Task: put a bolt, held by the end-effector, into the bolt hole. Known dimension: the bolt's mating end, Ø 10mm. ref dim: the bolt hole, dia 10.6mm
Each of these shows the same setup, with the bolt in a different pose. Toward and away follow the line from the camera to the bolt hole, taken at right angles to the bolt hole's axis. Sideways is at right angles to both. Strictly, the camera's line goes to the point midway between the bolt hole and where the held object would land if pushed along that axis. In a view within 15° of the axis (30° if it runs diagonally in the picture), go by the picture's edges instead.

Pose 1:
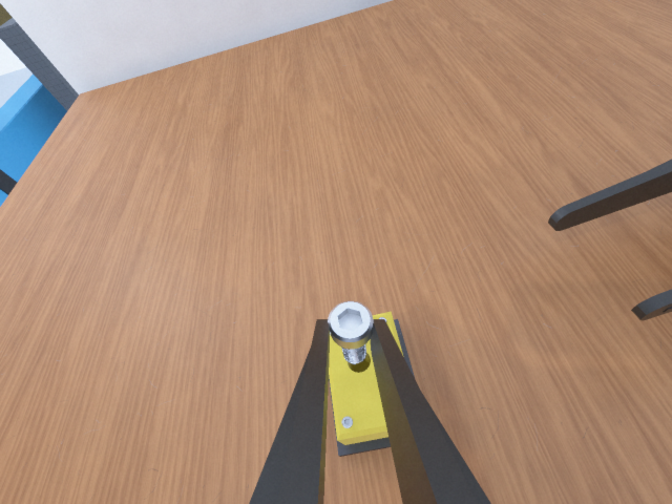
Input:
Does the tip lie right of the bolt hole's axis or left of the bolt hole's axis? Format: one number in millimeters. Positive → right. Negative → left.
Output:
-0.2

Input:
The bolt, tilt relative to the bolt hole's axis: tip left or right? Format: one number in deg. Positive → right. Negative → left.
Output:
-5
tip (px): [354, 352]
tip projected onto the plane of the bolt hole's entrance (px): [358, 360]
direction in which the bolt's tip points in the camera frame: [0.10, 0.57, 0.82]
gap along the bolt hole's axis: 10.5 mm

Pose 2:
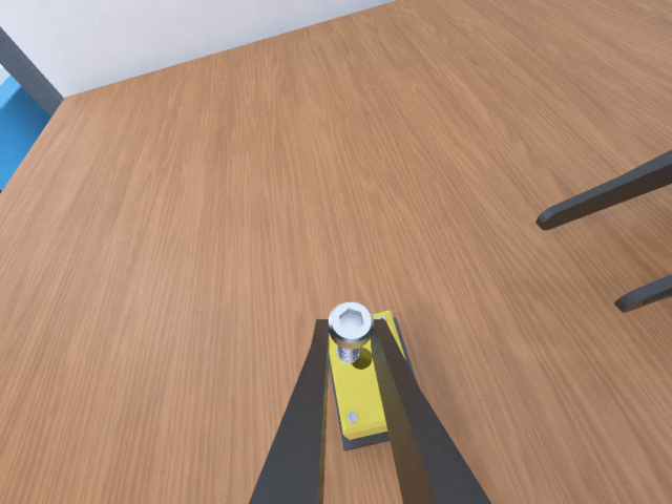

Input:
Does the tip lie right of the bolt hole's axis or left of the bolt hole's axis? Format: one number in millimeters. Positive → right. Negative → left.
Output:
-4.3

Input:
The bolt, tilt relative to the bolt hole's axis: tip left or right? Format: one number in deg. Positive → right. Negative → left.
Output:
-10
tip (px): [348, 352]
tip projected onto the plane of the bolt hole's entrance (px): [353, 363]
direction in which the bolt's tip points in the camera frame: [0.00, 0.56, 0.83]
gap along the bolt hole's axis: 16.4 mm

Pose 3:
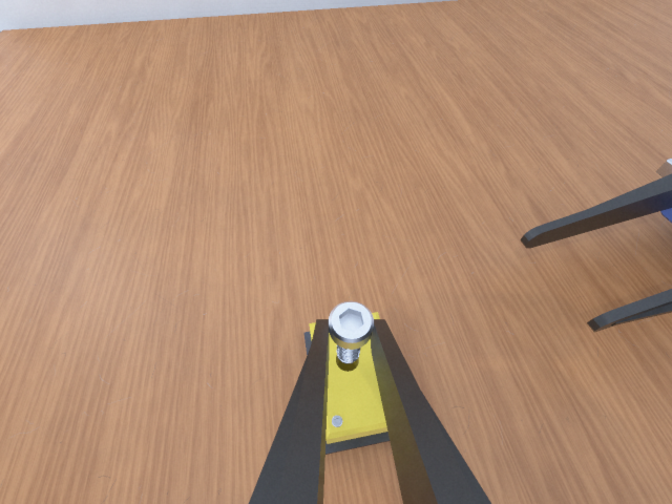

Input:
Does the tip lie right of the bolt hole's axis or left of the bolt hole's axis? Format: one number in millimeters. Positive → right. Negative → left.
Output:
0.0

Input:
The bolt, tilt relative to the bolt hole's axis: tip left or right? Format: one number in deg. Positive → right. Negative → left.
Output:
0
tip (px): [348, 352]
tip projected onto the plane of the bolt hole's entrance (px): [347, 359]
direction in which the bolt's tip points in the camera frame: [0.00, 0.56, 0.83]
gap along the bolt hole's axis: 9.9 mm

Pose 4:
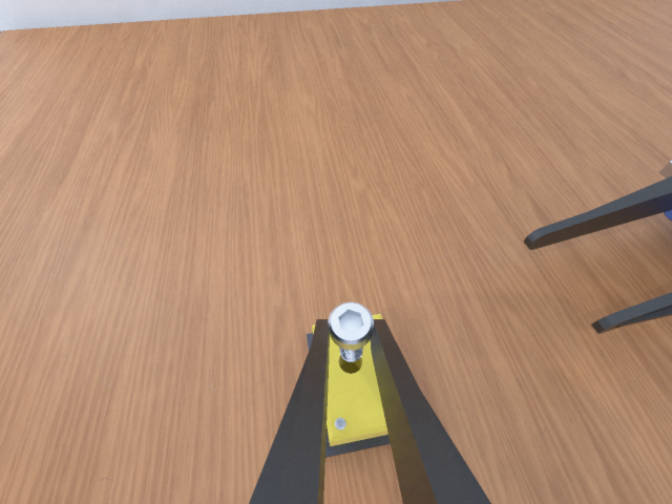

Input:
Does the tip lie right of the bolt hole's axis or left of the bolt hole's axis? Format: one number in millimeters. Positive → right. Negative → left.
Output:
-0.3

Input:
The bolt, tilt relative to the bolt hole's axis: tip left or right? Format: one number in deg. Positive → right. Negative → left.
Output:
2
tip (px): [351, 350]
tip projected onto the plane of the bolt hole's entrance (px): [350, 358]
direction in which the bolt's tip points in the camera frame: [0.05, 0.53, 0.85]
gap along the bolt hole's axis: 9.9 mm

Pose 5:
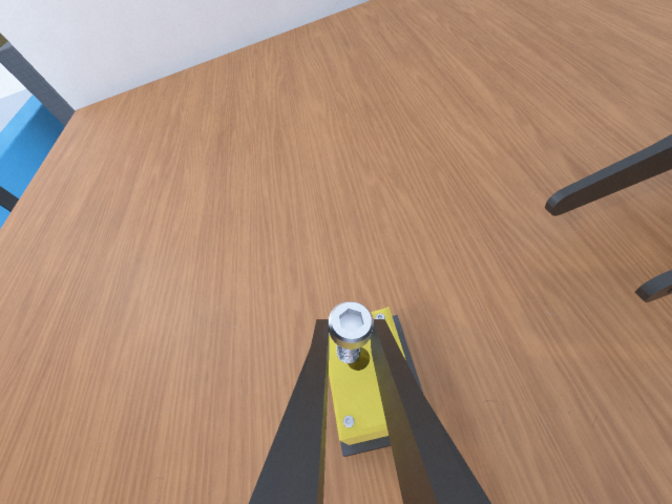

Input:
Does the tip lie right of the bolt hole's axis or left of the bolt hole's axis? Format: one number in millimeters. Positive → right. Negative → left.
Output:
-2.3

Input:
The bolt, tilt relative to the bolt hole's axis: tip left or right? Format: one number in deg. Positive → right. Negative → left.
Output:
-12
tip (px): [348, 352]
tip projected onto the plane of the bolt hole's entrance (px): [352, 358]
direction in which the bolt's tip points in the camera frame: [0.00, 0.56, 0.83]
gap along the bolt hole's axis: 8.4 mm

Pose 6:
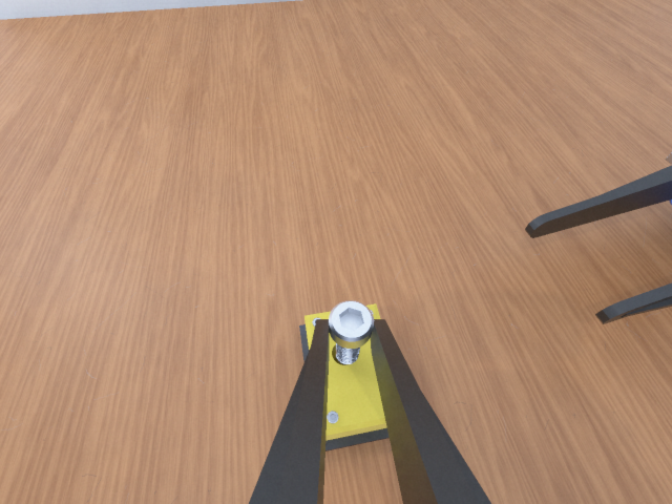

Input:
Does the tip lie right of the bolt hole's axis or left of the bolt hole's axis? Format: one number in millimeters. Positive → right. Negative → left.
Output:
1.4

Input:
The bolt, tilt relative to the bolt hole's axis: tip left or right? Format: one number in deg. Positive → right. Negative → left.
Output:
-1
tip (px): [347, 353]
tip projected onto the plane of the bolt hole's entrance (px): [347, 354]
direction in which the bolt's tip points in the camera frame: [-0.01, 0.58, 0.81]
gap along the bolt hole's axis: 1.8 mm

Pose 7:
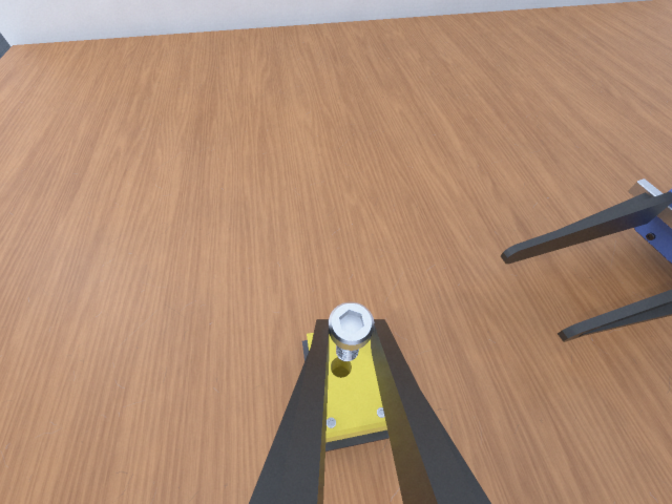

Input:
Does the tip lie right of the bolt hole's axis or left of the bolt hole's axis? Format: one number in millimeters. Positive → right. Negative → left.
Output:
2.3

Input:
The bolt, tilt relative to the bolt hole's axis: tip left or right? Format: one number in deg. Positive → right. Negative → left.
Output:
-1
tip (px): [347, 350]
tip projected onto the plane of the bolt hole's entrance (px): [345, 368]
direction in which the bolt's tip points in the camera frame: [-0.01, 0.52, 0.85]
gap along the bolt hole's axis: 27.2 mm

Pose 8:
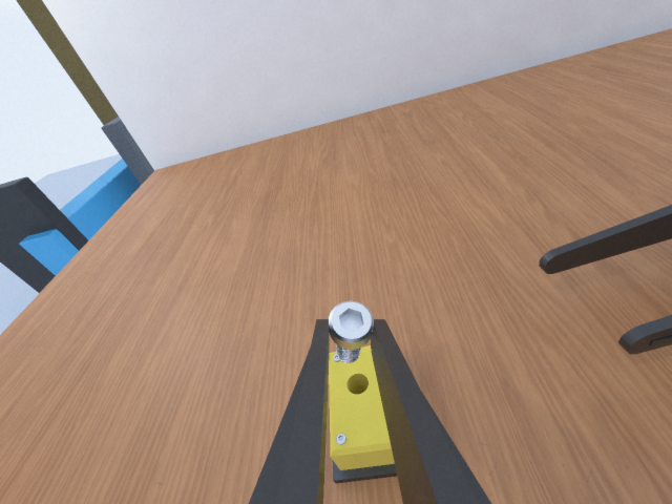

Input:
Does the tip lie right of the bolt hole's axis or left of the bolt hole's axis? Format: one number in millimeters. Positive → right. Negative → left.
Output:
1.3

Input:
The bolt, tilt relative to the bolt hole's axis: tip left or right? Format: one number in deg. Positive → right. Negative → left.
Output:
-9
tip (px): [348, 352]
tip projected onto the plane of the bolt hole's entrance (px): [360, 383]
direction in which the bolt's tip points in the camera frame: [0.00, 0.56, 0.83]
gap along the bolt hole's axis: 27.2 mm
